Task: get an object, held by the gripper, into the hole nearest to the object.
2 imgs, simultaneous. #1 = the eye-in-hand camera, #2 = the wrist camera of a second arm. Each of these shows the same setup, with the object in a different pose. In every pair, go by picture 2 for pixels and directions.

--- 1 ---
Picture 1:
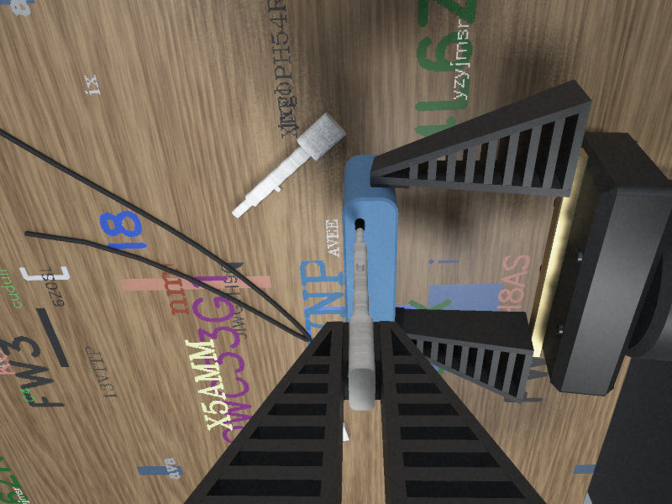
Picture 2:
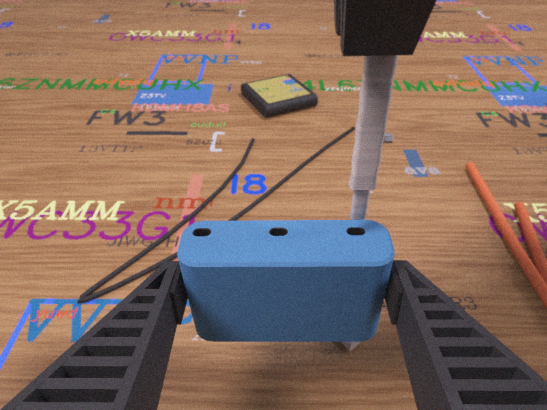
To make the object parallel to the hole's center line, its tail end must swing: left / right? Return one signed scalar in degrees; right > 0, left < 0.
0.0

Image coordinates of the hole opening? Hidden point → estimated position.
[355, 231]

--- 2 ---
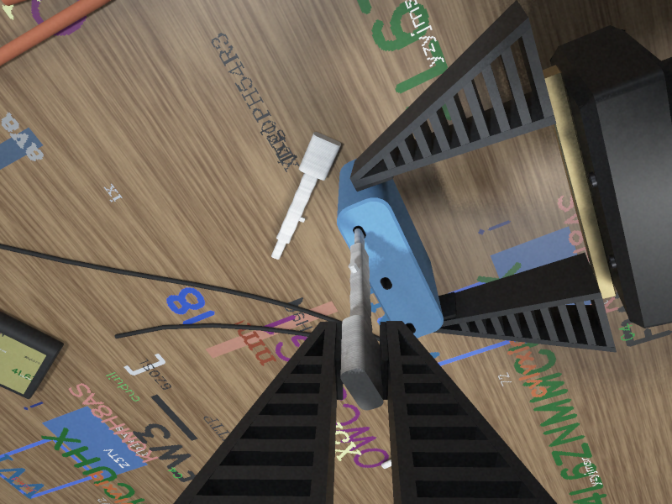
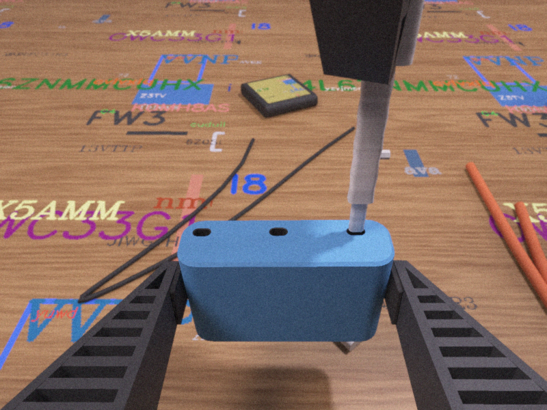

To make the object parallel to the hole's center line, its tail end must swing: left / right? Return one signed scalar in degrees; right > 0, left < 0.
0.0

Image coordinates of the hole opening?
[355, 231]
